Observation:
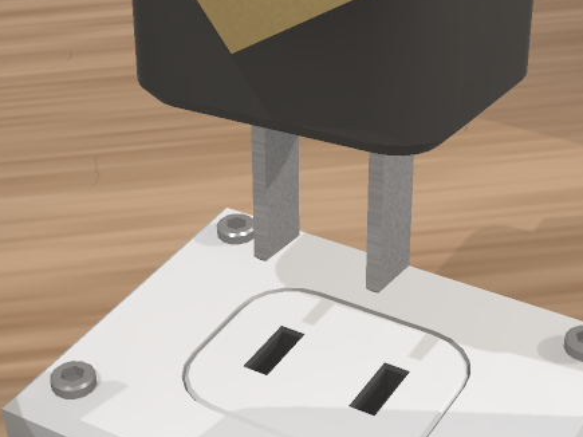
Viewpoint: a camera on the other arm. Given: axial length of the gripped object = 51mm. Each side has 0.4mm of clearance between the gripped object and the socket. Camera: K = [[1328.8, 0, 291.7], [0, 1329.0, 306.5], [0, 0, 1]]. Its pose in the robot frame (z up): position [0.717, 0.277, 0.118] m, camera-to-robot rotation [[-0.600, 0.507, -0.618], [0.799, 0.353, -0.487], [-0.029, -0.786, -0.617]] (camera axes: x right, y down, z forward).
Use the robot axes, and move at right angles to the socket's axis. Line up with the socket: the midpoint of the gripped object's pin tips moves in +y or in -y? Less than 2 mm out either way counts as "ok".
ok
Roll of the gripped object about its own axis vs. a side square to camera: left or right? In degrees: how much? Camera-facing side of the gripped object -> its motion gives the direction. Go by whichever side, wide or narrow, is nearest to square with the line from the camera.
Left, 29°
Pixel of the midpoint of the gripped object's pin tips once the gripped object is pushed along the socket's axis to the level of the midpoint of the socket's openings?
(332, 358)
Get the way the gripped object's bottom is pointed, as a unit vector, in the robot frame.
[0.12, 0.06, -0.99]
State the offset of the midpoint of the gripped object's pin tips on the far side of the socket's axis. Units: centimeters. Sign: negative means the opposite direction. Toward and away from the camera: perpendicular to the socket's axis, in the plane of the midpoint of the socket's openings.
+0.17
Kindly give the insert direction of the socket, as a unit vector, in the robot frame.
[0.00, 0.00, -1.00]
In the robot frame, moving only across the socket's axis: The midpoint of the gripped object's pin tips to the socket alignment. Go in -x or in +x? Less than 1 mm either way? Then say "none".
+x
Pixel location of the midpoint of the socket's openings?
(326, 368)
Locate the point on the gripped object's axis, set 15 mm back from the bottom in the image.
(332, 124)
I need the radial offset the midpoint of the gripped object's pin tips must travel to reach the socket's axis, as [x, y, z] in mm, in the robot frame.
[1.7, 0.4, 0.0]
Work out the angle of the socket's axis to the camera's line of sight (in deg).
49°
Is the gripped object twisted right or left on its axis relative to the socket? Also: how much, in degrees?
0°
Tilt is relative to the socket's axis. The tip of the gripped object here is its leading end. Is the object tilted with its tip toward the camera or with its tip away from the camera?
It's tilted 8° with its tip toward the camera.
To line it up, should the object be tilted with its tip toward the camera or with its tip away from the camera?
Tilt it 8° with its tip away from the camera.
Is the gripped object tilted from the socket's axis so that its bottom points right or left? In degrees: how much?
Left, 1°
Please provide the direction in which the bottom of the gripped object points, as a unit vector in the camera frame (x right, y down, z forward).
[0.01, 0.86, 0.50]
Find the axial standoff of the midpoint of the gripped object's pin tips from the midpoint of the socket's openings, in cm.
1.23 cm
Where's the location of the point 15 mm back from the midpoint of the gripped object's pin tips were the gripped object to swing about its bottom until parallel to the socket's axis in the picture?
(329, 134)
